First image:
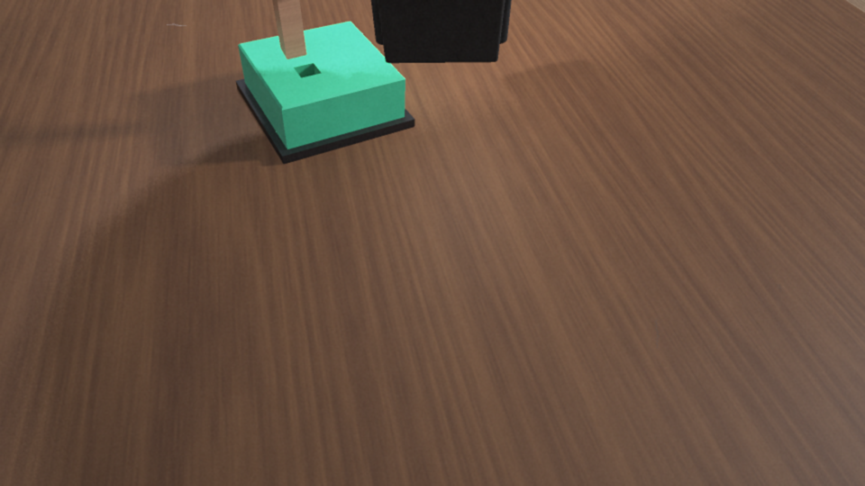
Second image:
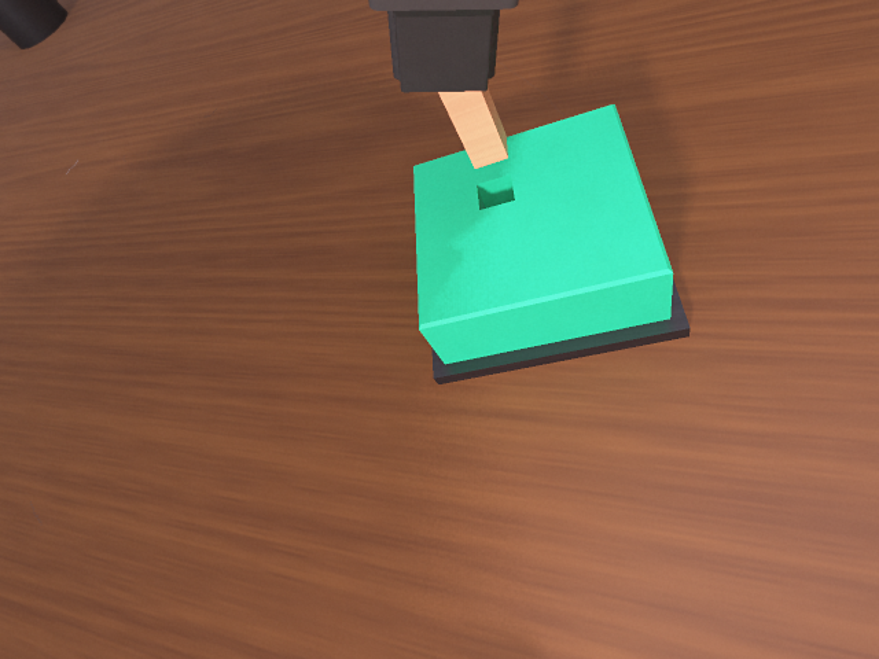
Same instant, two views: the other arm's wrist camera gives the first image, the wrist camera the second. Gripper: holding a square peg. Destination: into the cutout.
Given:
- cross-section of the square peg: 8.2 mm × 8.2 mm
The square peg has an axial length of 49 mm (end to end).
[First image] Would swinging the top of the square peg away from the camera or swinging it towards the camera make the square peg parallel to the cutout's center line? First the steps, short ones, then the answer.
Tip at (293, 52)
20 mm back along its center line: (286, 6)
If it were straight, that would be at (288, 3)
The difference has a component of 2.3 px towards the camera
At about 1.22 px/mm, that's 2.3 / 1.22 = 1.9 mm
Its top leans asin(1.9 / 20) = 5° that way, so its tip points away from the camera
Final answer: away

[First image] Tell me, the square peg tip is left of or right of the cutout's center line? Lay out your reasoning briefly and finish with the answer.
Tip at (293, 52), cutout at (307, 70)
Gap along the axis ≈ 8.3 mm
Pushed straight in, it lands at (296, 70)
Its miss has a component of 11.4 px left
Scale that way ≈ 2.48 px/mm
Offset = 11.4 / 2.48 = 4.6 mm
Final answer: left

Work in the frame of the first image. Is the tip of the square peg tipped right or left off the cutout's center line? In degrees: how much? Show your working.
Tip at (293, 52)
20 mm back along its center line: (286, 6)
If it were straight, that would be at (288, 3)
The difference has a component of 1.5 px left
At about 2.72 px/mm, that's 1.5 / 2.72 = 0.6 mm
Its top leans asin(0.6 / 20) = 2° that way, so its tip points right
Final answer: right, 2°
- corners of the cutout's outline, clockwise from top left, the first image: (293, 67), (313, 62), (321, 73), (301, 78)
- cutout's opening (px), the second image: (495, 192)
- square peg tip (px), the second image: (491, 153)
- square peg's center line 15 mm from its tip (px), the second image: (468, 101)
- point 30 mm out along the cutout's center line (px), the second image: (459, 89)
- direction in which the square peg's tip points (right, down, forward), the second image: [0.41, 0.50, 0.76]
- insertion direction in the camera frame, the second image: [0.33, 0.47, 0.82]
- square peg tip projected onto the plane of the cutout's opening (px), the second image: (499, 178)

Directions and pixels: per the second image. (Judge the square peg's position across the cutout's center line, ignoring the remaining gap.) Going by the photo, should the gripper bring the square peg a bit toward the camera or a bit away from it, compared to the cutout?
A bit toward the camera, 4.1 mm.

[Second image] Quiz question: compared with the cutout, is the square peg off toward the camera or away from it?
Away from it
